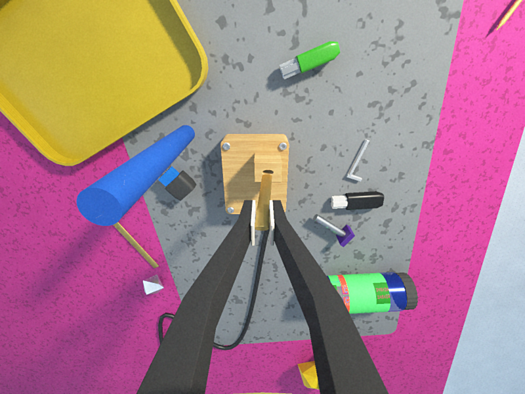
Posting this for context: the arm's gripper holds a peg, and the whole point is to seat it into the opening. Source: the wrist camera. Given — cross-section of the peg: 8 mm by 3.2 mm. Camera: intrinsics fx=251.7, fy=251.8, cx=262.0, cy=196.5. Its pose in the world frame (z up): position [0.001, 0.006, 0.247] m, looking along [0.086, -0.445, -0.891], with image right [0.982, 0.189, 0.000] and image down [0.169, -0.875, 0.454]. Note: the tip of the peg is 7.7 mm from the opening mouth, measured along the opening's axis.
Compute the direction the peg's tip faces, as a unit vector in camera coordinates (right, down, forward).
[0.06, -0.44, 0.89]

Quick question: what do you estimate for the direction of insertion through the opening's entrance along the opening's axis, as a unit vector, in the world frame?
[0.00, 0.00, -1.00]

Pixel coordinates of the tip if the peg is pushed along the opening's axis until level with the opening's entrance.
(266, 172)

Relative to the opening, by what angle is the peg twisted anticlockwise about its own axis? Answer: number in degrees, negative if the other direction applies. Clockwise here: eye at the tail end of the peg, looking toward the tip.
0.0

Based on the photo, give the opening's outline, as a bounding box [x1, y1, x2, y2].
[262, 170, 273, 174]

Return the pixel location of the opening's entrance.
(267, 172)

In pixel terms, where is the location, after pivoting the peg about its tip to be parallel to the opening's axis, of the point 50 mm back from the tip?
(268, 206)

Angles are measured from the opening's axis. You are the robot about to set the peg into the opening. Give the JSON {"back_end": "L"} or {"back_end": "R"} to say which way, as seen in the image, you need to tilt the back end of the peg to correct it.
{"back_end": "R"}

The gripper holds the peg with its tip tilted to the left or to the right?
The tip is tilted to the right.

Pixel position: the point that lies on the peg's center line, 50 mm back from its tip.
(263, 205)

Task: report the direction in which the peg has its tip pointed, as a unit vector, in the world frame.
[0.06, 0.00, -1.00]
